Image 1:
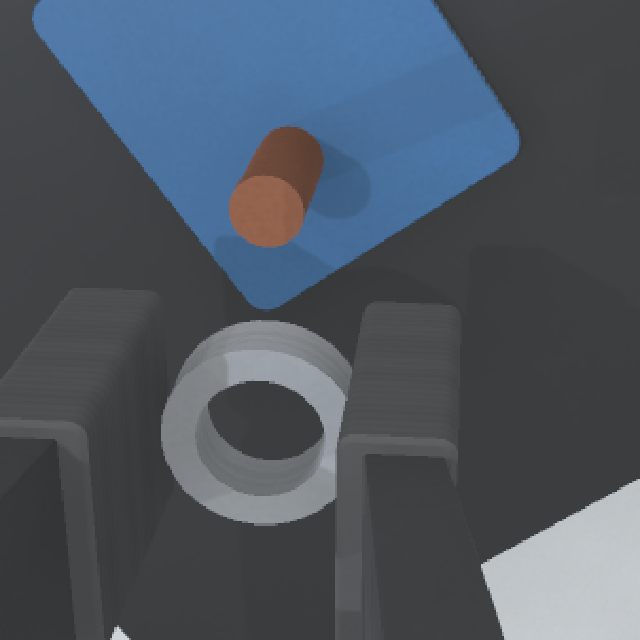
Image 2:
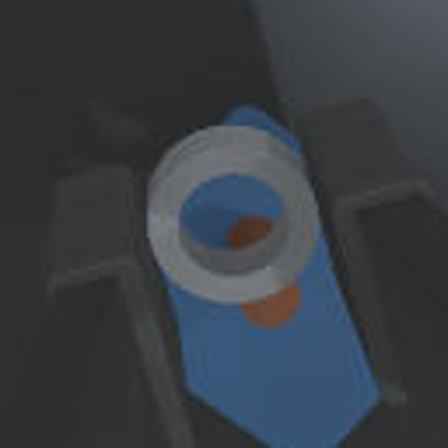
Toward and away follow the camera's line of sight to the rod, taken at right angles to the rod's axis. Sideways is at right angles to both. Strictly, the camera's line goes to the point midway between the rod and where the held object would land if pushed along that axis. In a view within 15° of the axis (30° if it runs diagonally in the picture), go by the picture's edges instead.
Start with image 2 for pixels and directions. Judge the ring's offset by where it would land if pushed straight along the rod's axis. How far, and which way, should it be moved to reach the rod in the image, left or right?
2 mm right
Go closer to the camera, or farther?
Farther.
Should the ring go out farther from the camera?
Yes
